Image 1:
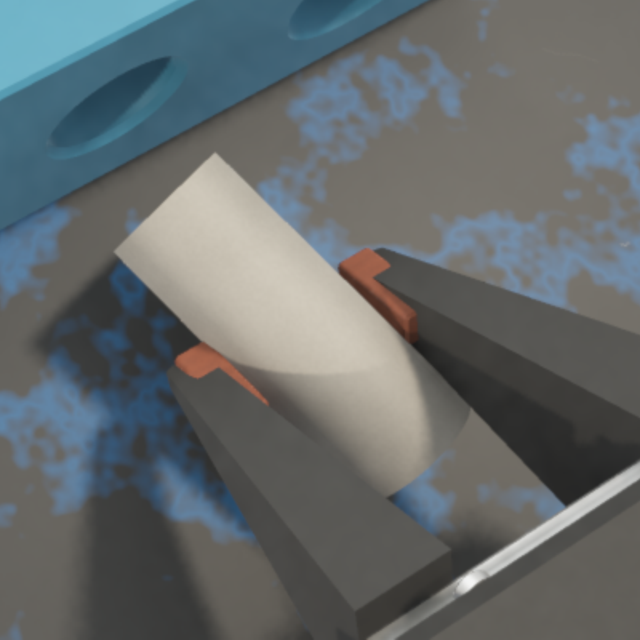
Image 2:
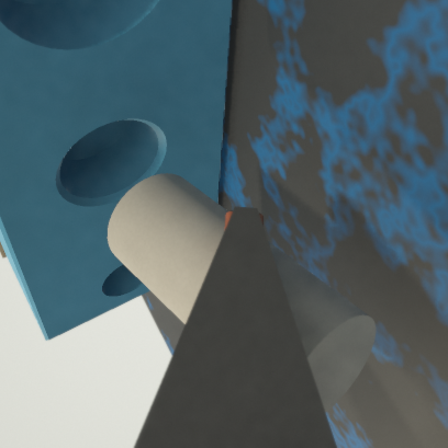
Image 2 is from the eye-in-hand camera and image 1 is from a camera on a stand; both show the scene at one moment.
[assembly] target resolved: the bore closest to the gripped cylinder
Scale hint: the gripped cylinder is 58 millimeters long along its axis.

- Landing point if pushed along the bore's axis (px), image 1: (107, 117)
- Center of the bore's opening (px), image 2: (113, 164)
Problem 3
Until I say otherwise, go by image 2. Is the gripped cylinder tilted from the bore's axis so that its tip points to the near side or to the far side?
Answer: Far side
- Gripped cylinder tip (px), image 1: (164, 202)
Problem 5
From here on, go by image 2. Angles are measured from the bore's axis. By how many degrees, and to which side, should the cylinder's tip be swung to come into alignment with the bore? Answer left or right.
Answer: 11.9 degrees, right
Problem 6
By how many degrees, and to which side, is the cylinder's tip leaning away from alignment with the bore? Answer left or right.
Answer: 11.9 degrees, left
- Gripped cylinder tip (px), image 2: (153, 219)
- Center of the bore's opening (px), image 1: (117, 109)
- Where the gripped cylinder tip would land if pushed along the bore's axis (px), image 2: (119, 167)
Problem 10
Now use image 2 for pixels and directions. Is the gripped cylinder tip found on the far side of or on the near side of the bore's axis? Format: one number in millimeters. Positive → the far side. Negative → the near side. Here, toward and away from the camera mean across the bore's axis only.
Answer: 2.1
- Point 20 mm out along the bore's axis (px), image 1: (179, 202)
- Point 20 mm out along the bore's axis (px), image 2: (150, 222)
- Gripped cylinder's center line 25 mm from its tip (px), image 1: (269, 307)
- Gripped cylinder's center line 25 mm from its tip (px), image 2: (219, 275)
